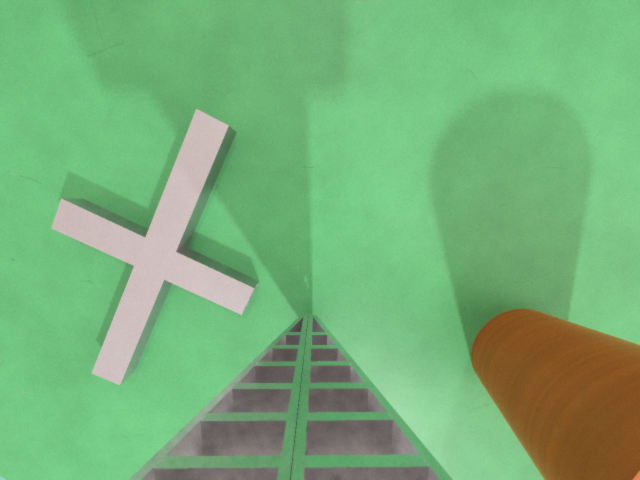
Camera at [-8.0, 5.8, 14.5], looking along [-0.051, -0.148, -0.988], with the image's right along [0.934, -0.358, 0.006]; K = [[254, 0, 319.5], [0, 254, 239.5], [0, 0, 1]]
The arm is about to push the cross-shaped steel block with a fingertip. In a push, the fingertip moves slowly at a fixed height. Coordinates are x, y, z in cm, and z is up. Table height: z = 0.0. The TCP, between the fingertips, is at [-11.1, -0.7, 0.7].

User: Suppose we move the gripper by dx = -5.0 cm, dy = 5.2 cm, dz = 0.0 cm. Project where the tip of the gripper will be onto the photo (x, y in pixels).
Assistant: [192, 274]

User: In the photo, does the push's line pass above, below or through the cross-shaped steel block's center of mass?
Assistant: Through it

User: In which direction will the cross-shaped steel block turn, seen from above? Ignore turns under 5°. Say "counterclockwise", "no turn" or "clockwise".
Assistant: no turn

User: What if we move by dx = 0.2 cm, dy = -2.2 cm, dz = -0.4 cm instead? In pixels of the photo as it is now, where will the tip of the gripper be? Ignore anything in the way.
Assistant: [325, 351]

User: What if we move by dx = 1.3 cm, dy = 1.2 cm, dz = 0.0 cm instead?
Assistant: [322, 298]
